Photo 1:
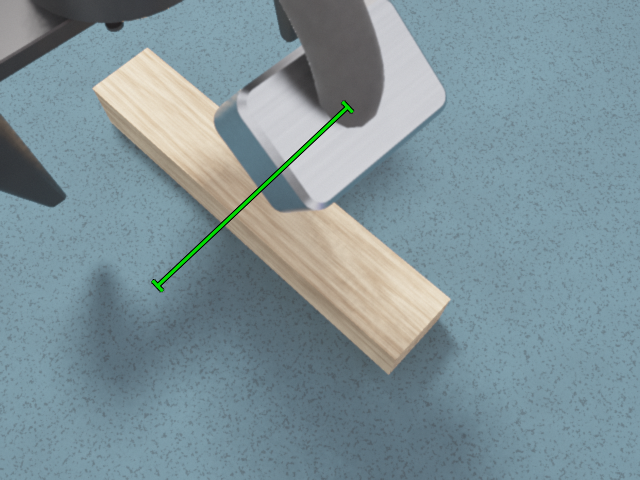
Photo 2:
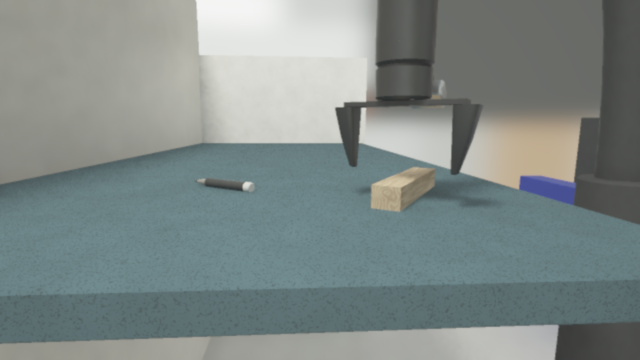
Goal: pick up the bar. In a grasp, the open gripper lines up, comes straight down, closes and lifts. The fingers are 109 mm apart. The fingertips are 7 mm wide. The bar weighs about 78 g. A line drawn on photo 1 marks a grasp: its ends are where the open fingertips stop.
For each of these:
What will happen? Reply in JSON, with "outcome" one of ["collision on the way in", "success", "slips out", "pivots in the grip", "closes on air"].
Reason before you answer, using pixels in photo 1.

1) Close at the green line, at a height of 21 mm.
Open fingertips: (157, 285) and (347, 107)
Way in: clear.
The fingers overlap it by 3 mm from their tips.
Width at the pads: 30 mm
Once gripped, the pads press on it head-on.
Weight: about 78 g
Center of mass: (259, 199), 1 mm horizontally from the middle of where it's gripped
The pads can hold that.
Answer: {"outcome": "success"}
